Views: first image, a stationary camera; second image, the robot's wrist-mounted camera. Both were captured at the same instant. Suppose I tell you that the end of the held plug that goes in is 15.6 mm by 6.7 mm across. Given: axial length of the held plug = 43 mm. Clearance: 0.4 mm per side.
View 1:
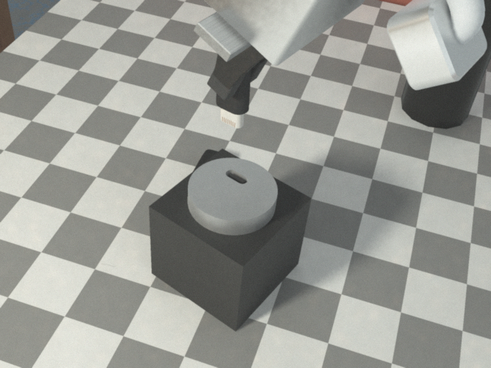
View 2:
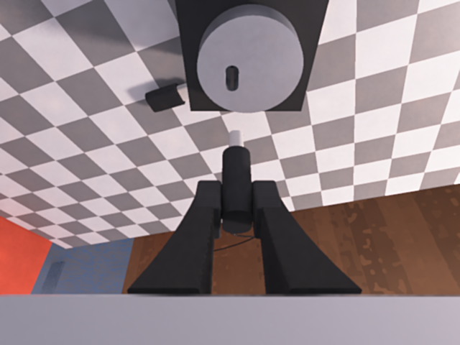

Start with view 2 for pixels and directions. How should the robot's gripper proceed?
Swing the held plug's tail end 2° toward the viewer, pivoting on its tip. Shift the held plug 1.5 mm to the left and 6.1 mm toward the viewer. Then push it straight in.
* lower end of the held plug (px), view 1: (231, 122)
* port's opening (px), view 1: (236, 176)
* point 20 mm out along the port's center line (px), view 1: (238, 154)
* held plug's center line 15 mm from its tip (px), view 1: (232, 102)
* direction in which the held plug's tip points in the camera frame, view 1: [-0.04, 0.74, 0.67]
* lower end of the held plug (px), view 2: (235, 141)
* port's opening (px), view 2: (232, 78)
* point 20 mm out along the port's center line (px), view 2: (232, 100)
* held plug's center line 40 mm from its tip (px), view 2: (236, 215)
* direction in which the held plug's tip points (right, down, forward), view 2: [0.00, -0.81, 0.59]
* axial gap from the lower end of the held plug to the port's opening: 43.6 mm
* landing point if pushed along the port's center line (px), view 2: (234, 88)
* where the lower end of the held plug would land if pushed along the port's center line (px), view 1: (228, 173)
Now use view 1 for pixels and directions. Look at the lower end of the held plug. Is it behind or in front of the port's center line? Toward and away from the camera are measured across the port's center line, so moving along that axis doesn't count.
behind
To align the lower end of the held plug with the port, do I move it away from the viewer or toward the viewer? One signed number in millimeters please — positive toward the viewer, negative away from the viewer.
+2.1
